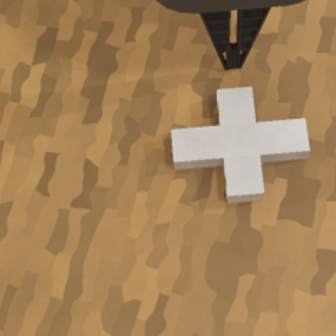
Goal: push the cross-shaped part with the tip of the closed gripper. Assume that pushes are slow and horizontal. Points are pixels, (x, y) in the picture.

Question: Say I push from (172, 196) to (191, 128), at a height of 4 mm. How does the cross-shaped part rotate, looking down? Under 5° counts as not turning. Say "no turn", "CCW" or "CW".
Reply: CW
